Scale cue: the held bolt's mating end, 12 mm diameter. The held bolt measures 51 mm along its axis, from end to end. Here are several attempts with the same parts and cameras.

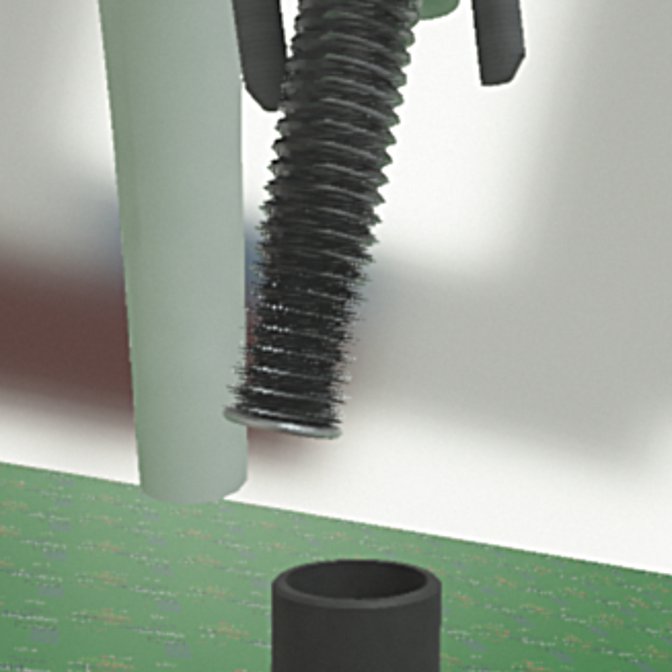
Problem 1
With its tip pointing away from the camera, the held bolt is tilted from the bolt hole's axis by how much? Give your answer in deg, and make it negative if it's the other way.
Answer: -1

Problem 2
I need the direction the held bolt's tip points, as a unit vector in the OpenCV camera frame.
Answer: [-0.19, 0.98, 0.04]

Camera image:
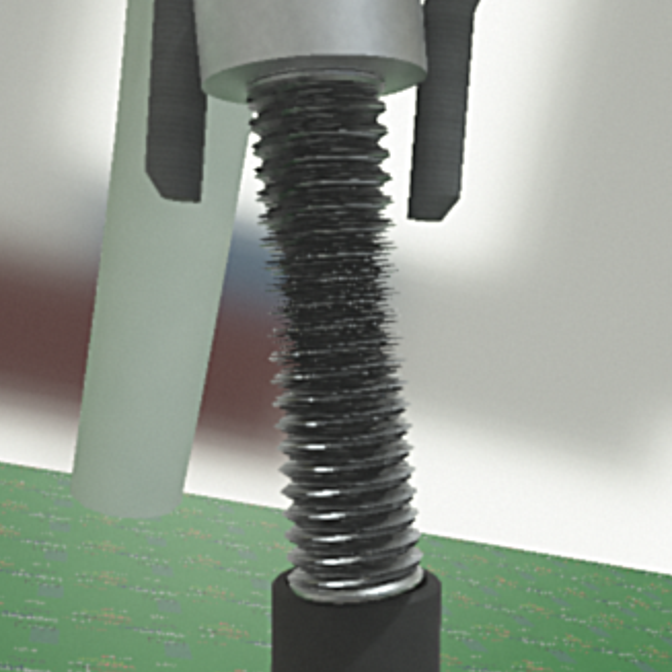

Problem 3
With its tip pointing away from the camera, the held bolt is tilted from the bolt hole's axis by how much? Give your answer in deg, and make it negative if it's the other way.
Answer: 1

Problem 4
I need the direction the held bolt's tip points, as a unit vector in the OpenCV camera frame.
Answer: [0.07, 0.99, 0.10]

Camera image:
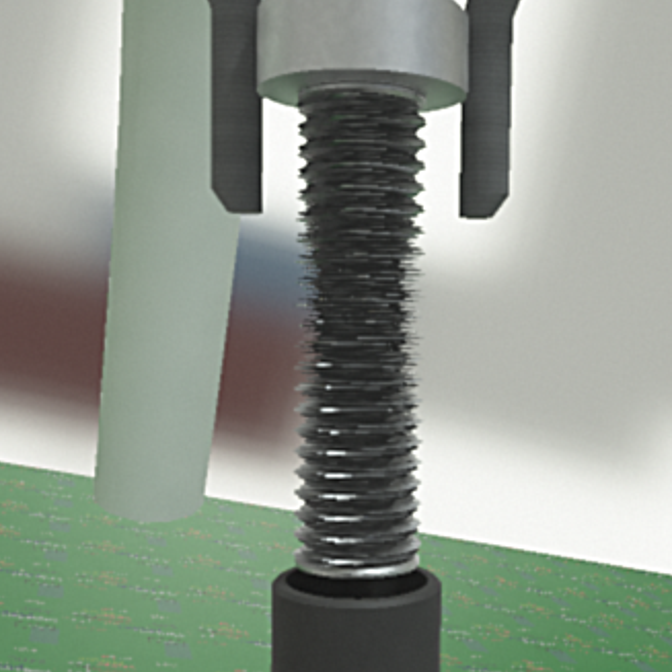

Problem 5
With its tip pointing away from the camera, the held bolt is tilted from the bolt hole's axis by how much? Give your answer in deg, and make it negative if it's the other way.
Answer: 0

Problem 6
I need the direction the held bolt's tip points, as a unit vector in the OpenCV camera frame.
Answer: [-0.02, 1.00, 0.09]

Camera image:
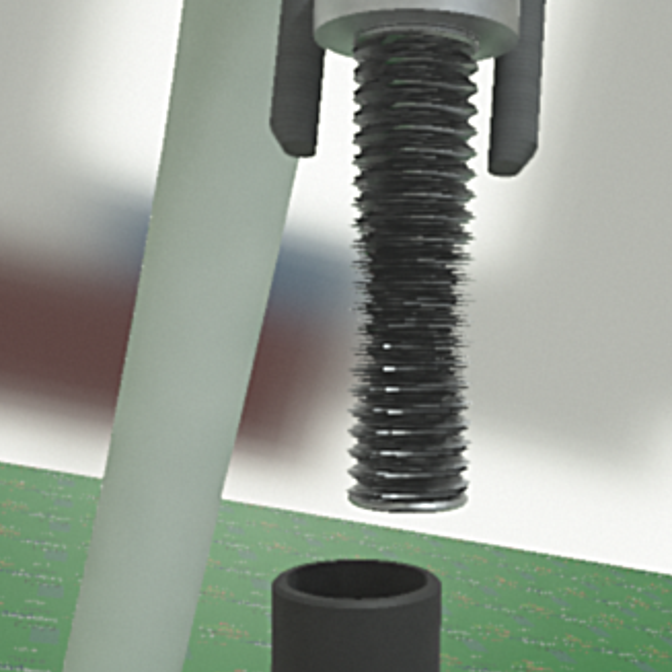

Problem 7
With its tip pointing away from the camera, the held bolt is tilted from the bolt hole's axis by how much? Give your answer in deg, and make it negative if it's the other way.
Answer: 0

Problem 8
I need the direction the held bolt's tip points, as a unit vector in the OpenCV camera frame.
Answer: [-0.02, 1.00, 0.09]

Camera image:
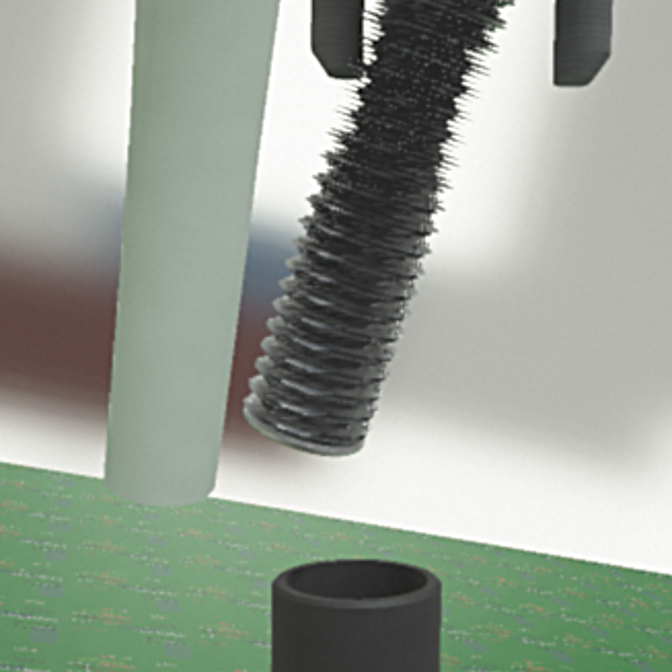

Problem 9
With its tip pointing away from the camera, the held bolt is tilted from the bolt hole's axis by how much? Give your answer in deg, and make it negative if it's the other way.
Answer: 14

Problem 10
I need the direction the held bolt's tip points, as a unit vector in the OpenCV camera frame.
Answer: [-0.32, 0.90, 0.28]

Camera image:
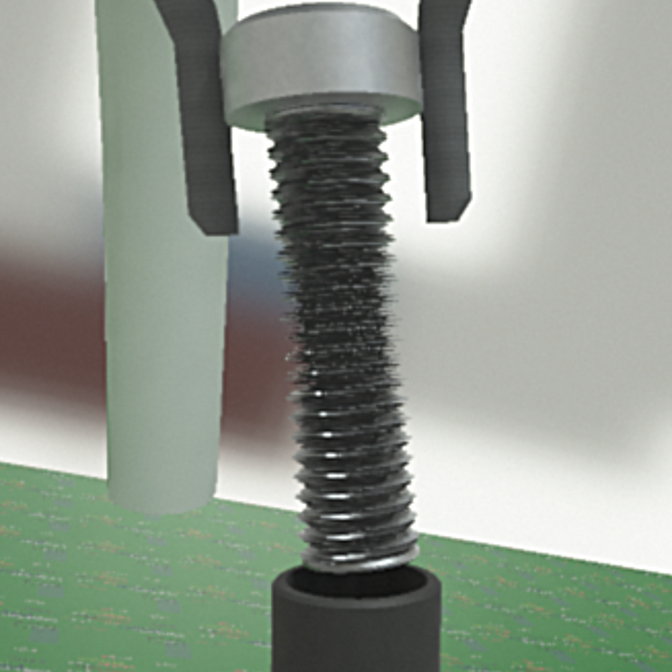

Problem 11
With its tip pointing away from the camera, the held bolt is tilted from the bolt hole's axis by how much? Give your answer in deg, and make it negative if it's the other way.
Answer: -1

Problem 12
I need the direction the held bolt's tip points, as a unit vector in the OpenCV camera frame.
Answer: [0.08, 0.99, 0.08]

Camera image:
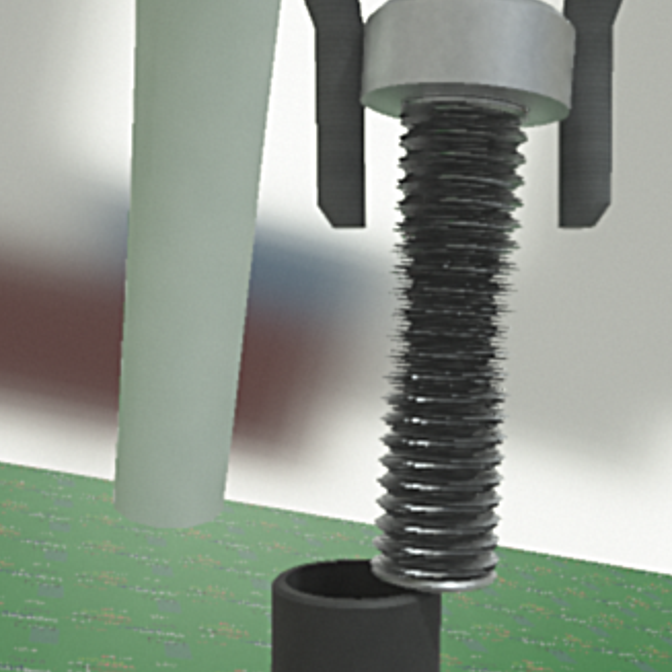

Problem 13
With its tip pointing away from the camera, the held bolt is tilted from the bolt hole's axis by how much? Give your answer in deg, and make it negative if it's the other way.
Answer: 0

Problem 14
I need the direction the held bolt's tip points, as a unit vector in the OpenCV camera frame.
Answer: [-0.06, 0.99, 0.08]

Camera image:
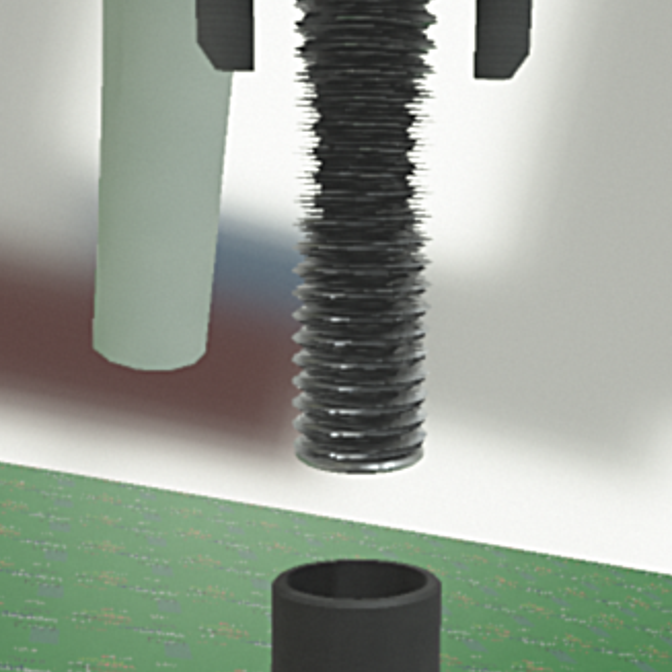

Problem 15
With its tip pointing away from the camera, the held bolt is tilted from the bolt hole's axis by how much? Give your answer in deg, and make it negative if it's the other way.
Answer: 9

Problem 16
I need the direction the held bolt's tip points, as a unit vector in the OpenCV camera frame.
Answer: [-0.03, 0.97, 0.24]
